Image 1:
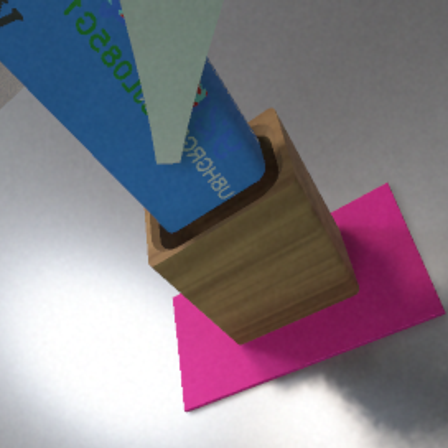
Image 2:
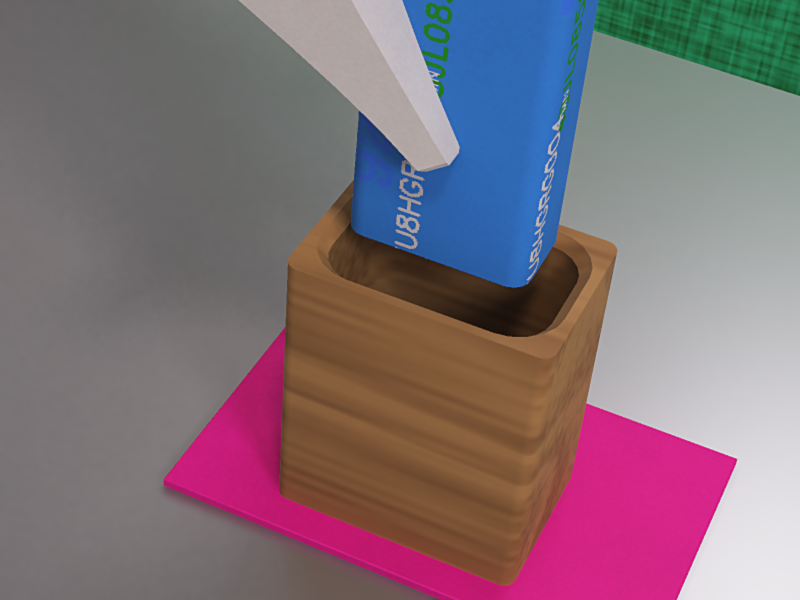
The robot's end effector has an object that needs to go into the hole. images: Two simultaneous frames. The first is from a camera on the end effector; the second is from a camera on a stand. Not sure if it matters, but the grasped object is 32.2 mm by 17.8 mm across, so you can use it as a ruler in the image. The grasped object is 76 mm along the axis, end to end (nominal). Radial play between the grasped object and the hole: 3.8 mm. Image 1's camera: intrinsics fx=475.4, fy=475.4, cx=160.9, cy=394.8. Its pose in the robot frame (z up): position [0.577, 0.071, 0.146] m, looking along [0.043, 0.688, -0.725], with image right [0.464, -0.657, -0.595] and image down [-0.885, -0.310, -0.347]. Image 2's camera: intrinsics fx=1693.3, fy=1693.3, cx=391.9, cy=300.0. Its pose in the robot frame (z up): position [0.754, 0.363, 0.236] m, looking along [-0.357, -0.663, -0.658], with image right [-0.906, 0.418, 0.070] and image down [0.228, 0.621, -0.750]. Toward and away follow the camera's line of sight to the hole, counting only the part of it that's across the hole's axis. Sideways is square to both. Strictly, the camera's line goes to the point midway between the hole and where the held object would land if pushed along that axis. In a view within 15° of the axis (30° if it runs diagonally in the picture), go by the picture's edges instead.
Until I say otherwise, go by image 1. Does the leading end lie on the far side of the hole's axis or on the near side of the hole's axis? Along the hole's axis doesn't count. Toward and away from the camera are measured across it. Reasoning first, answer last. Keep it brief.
Image 1: leading end at (211, 187), hole at (209, 189)
Image 2: leading end at (453, 232), hole at (455, 254)
Let g be the gap along the axis, d the offset away from image 1's camera, and s the offset to the right in image 1
s ≈ 0.8 mm
In image 1 it looks 0.0 mm out along the axis: 0.81 g + 0.58 d = 0.0
In image 2 it looks 3.6 mm out along the axis: 0.77 g - 0.63 d + 0.02 s = 3.6
Solving: g = 2.2 mm, d = -3.0 mm
Answer: Near side
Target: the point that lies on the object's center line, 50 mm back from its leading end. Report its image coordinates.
(86, 28)
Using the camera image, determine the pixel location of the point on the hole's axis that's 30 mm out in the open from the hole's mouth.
(145, 108)
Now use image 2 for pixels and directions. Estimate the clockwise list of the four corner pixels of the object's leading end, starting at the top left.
(390, 177), (557, 235), (520, 292), (347, 230)
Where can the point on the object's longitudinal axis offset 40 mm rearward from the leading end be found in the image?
(478, 27)
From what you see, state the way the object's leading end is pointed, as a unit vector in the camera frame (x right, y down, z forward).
[-0.07, 0.75, 0.66]
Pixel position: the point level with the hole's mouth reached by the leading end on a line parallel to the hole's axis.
(452, 242)
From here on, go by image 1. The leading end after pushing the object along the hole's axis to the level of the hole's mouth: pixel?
(215, 192)
